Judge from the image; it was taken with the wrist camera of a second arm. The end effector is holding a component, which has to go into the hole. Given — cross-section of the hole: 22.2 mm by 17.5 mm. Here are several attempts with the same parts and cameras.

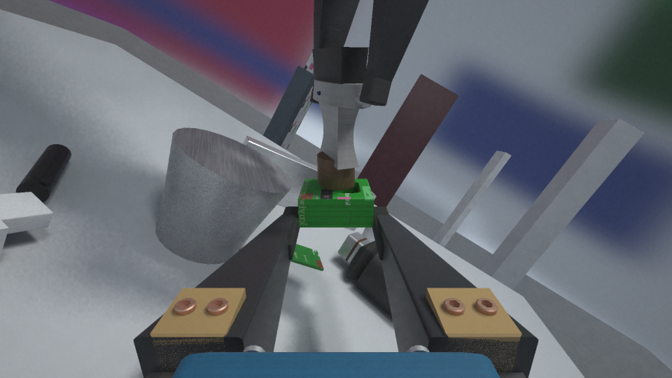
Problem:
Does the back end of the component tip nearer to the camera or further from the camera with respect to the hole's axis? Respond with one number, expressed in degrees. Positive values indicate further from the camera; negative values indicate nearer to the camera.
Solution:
-5

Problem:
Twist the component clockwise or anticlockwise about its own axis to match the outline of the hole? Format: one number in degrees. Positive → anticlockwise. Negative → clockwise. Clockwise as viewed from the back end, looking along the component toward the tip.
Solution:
-21
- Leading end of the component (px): [337, 183]

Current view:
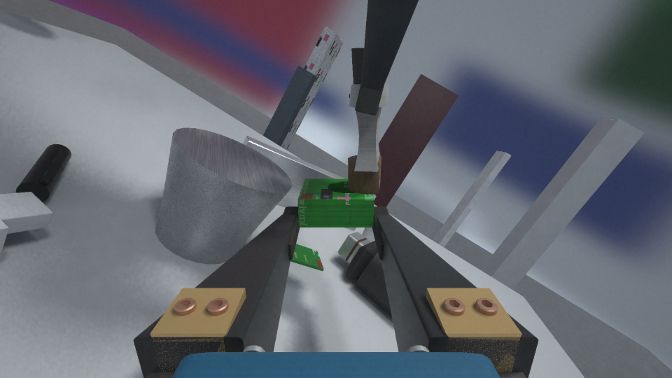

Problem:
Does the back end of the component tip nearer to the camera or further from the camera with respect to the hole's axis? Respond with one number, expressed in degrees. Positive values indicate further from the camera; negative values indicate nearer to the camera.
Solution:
-1

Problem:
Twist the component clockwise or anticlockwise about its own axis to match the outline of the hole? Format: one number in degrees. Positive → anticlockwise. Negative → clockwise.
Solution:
10

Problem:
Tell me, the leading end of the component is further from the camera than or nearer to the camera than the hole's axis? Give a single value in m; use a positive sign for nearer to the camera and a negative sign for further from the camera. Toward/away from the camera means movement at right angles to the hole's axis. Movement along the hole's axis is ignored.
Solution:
0.0025
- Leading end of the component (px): [368, 188]

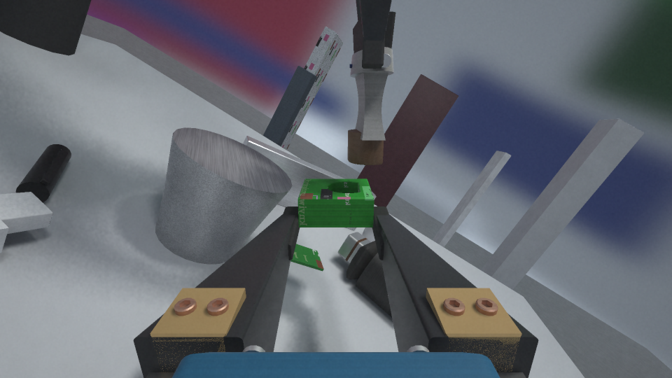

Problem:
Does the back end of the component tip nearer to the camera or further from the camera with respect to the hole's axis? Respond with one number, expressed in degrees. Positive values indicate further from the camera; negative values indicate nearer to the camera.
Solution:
1

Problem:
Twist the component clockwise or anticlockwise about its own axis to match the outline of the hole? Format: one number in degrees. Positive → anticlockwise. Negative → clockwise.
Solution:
-4

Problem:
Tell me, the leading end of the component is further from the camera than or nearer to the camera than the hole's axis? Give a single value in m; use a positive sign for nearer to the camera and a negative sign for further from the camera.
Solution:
-0.0011
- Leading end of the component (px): [367, 161]

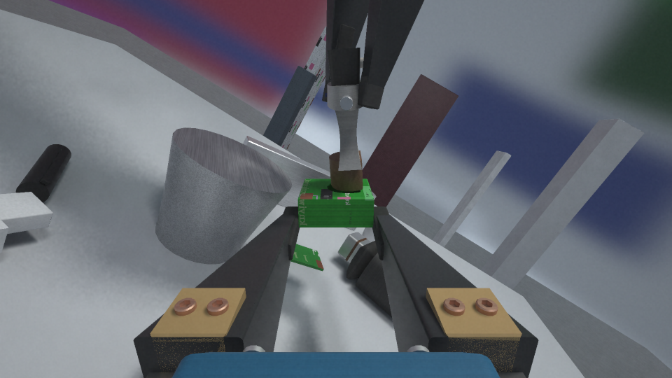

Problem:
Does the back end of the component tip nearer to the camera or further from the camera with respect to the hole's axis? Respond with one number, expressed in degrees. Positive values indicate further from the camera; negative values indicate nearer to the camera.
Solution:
-5

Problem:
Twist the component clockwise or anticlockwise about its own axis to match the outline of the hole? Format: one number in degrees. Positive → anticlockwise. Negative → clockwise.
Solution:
2
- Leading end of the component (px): [350, 184]

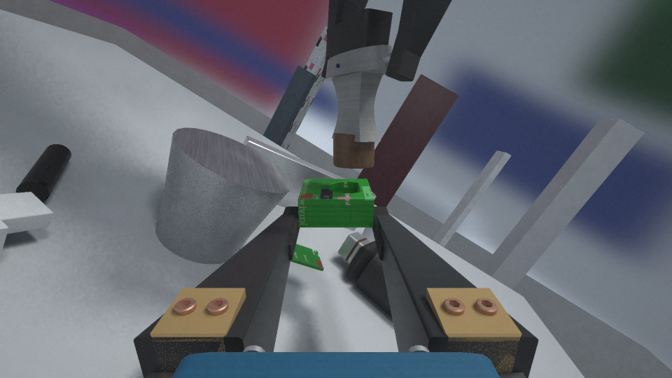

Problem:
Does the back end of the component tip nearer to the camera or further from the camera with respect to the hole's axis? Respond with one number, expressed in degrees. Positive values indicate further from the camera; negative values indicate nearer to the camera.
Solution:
4

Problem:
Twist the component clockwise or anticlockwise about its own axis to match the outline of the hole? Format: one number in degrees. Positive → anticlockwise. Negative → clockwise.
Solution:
-27

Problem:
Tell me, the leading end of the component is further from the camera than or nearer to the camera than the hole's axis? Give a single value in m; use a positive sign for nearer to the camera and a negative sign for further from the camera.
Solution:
0.0071
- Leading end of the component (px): [354, 165]

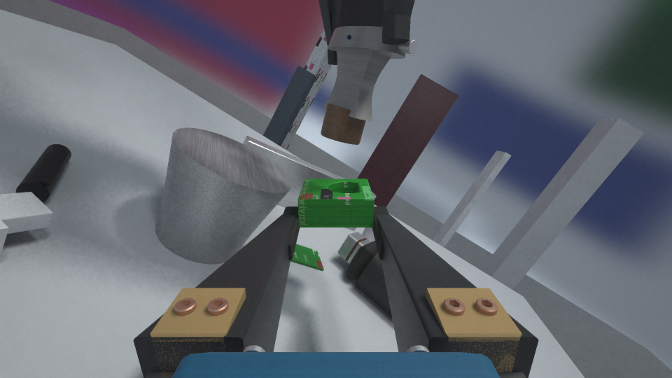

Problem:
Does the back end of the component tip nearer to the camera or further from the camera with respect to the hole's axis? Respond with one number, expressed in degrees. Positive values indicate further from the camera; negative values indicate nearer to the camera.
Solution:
1

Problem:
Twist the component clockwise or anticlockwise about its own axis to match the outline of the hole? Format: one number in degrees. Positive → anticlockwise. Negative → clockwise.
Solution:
-35

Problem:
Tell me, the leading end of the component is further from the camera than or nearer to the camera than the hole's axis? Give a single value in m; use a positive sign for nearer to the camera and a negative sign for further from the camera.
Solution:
-0.0007
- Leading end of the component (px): [340, 139]

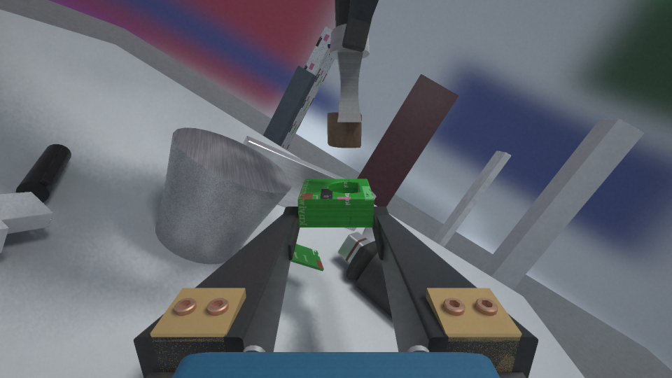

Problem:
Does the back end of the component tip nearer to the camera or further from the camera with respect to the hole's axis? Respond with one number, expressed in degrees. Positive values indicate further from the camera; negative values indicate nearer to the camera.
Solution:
0

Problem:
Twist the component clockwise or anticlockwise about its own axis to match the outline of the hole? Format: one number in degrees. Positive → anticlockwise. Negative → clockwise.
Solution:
0

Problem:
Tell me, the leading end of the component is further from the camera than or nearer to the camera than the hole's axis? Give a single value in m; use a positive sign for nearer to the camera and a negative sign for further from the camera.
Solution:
0.0000
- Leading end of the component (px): [348, 144]

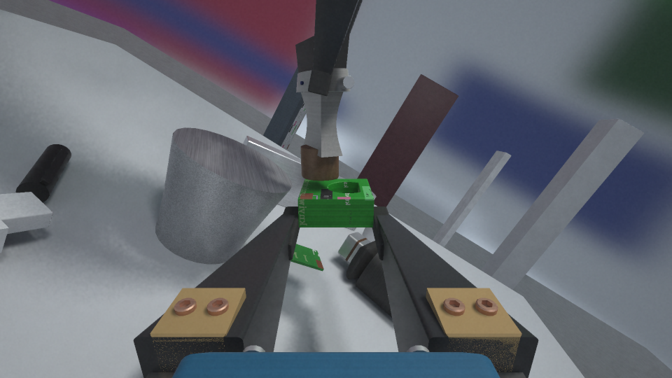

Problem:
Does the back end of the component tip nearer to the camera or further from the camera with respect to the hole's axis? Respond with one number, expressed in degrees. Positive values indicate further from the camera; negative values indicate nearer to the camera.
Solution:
1

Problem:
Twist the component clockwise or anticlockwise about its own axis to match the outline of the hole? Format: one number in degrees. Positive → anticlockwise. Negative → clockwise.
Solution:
-24

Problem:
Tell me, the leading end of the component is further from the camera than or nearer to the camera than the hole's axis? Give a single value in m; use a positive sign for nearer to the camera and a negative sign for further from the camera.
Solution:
0.0000
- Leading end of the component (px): [321, 176]
